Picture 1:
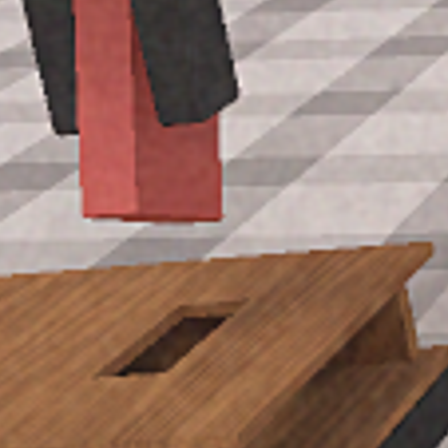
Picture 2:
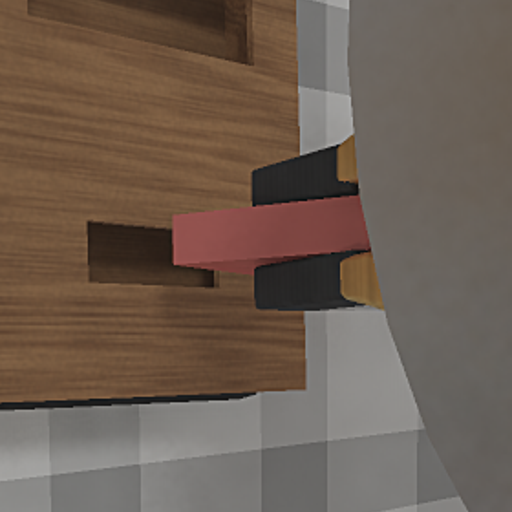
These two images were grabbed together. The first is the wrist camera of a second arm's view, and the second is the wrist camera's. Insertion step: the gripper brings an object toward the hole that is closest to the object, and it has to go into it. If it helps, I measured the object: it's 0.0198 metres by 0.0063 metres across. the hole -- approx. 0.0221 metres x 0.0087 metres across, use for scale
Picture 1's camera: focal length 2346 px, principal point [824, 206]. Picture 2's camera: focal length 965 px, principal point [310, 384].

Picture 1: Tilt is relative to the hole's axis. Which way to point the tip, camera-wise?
Away from the camera.
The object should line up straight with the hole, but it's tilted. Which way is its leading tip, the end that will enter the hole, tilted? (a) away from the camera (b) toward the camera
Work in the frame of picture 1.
b
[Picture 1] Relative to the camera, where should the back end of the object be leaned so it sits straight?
Toward the camera
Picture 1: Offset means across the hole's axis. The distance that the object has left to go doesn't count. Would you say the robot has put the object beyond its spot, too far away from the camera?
Yes
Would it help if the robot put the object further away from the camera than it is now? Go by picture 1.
No
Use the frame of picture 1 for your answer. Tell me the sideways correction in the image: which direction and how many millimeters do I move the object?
Left, 1 mm
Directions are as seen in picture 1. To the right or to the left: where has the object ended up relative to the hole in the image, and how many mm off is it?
To the right, 1 mm
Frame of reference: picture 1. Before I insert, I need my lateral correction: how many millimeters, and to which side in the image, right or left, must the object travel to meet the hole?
1 mm, left
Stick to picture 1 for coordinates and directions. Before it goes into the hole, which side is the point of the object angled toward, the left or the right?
It's angled toward the left.
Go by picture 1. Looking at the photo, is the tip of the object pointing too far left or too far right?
It's pointing too far left.
